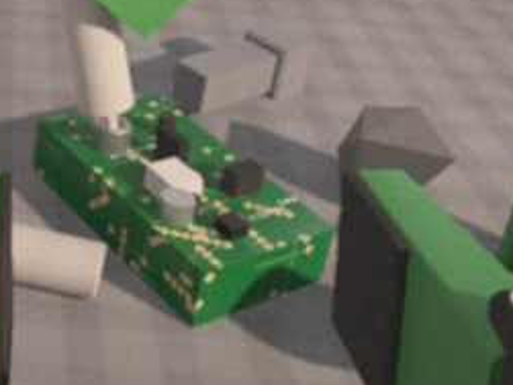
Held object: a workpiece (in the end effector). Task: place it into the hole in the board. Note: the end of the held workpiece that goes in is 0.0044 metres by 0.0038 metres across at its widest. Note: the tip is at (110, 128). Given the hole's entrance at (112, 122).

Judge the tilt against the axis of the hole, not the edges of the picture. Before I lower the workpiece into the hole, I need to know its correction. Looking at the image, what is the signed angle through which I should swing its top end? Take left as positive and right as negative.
-17°

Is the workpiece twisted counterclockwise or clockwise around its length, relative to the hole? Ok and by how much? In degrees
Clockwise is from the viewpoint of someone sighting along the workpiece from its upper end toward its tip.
Can't tell exactly from this view: probably between 10° clockwise and 40° counterclockwise. A closer look or another angle would help.

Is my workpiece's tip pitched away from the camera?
No.

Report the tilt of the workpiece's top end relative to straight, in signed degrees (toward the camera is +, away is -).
-6°

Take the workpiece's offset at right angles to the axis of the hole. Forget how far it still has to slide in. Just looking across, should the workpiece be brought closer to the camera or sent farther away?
farther away

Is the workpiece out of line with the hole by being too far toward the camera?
Yes
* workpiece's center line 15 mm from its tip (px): (99, 66)
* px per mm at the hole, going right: 4.3
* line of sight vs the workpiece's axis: 68°
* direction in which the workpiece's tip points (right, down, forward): [0.18, 0.94, 0.29]

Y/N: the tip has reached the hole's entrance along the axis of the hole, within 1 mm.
yes
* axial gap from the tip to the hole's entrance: 0.8 mm
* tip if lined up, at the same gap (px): (112, 119)
